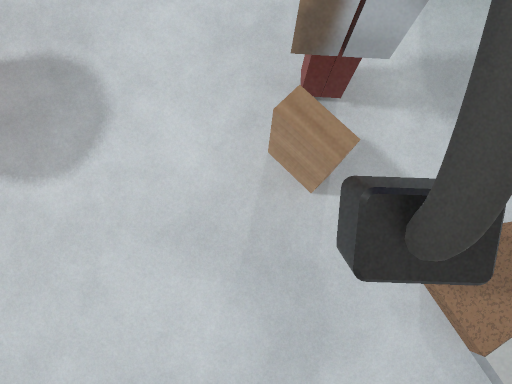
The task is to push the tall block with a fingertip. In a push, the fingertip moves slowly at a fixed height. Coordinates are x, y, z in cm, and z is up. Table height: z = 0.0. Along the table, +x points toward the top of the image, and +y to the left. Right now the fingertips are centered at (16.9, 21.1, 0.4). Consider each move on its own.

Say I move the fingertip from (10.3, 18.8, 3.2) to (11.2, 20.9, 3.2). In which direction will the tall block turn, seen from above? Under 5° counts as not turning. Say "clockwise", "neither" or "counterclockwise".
neither

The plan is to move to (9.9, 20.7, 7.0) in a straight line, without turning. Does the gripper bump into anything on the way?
Yes.
